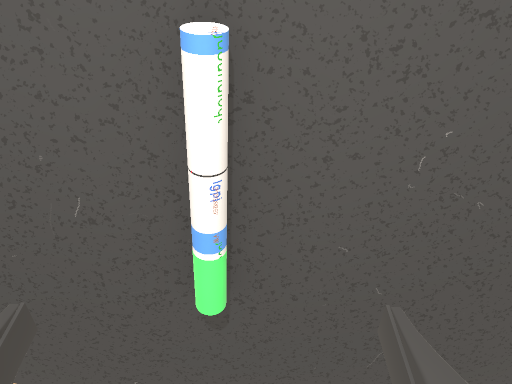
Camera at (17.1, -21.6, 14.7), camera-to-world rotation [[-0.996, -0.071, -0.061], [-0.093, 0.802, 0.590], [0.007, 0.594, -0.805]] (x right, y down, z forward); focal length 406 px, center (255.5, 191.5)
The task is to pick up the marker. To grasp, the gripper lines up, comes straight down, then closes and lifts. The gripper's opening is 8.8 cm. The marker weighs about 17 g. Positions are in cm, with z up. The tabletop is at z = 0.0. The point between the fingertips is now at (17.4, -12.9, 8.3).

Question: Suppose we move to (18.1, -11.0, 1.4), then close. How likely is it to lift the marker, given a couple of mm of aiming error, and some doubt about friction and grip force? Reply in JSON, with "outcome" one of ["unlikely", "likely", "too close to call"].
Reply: {"outcome": "unlikely"}

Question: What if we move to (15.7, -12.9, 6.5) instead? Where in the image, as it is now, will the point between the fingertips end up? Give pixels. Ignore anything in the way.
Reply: (273, 267)
